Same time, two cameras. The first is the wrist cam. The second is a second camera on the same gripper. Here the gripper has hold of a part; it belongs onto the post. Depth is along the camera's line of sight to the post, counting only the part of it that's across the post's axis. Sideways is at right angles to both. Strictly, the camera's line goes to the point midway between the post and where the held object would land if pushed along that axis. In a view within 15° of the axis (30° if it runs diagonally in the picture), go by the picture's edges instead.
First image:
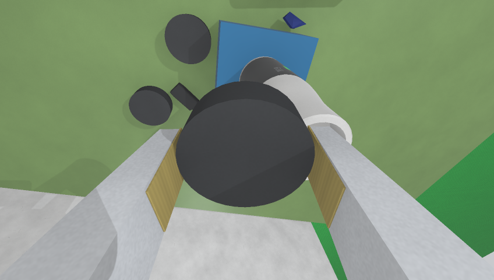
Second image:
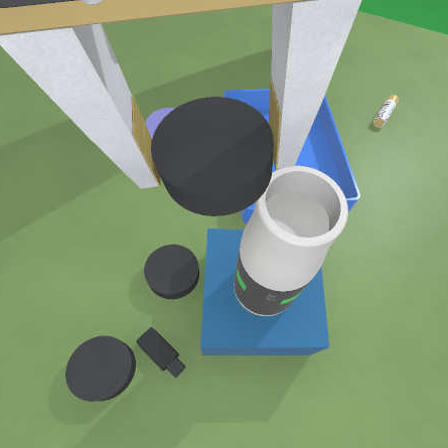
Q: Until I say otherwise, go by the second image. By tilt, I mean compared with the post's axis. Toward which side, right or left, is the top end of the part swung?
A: left
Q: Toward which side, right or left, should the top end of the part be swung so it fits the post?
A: right
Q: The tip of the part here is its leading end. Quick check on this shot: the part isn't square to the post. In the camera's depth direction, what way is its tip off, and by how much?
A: Away from the camera, 3°
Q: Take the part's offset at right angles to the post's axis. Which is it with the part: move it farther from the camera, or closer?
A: Move it closer to the camera, 2.8 mm.
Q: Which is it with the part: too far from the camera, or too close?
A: Too far from the camera, 2.8 mm.
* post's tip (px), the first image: [313, 152]
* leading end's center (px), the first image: [245, 137]
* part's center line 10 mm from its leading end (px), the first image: [245, 152]
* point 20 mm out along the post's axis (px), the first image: [334, 180]
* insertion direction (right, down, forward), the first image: [-0.15, -0.55, 0.82]
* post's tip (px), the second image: [303, 202]
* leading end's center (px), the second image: [217, 168]
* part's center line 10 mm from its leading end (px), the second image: [214, 153]
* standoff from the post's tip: 6.2 mm
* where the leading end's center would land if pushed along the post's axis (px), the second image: [217, 177]
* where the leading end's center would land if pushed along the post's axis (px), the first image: [243, 129]
